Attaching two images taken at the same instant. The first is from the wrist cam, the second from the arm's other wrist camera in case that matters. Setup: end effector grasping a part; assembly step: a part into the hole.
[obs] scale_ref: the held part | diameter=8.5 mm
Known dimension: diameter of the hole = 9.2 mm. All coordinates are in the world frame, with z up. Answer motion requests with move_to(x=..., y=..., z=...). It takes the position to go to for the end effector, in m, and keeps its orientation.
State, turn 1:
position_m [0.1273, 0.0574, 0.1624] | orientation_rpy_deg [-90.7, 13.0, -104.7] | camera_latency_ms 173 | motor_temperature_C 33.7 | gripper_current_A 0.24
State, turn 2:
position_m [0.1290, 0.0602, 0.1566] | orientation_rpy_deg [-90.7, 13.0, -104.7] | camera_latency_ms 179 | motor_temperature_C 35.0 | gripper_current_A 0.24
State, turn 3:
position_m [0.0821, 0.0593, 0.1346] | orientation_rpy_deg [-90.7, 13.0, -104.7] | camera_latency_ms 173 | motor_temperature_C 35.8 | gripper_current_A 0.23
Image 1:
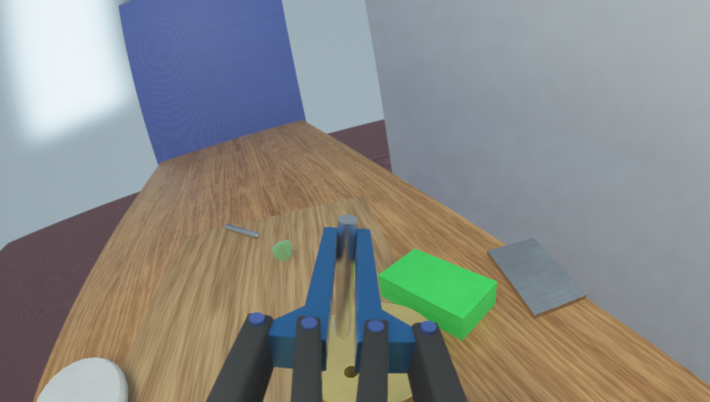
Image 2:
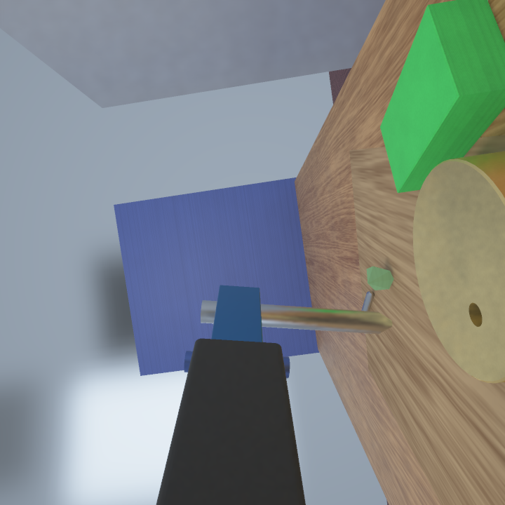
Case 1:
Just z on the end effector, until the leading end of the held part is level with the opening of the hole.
move_to(x=0.0821, y=0.0593, z=0.1025)
